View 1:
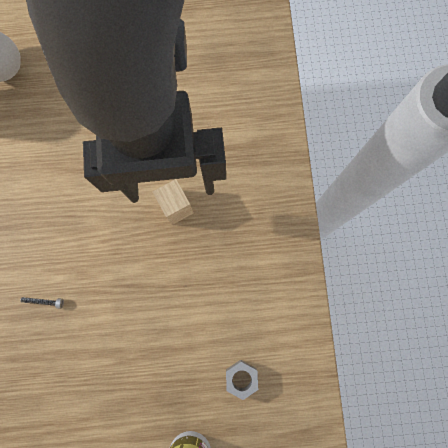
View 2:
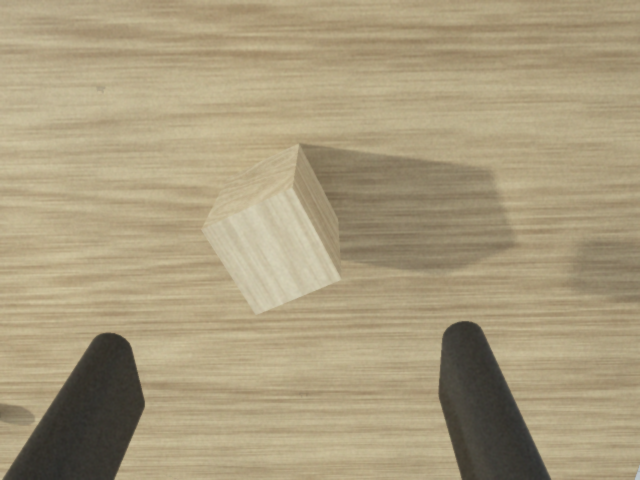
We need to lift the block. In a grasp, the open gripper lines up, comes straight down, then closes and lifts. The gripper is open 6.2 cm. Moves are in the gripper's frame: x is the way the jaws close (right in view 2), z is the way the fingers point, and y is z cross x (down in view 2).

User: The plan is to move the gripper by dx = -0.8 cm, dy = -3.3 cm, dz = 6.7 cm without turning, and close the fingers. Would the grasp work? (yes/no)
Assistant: no

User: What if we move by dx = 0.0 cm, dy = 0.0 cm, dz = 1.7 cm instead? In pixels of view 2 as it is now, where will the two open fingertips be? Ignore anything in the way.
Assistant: (162, 325) and (424, 316)
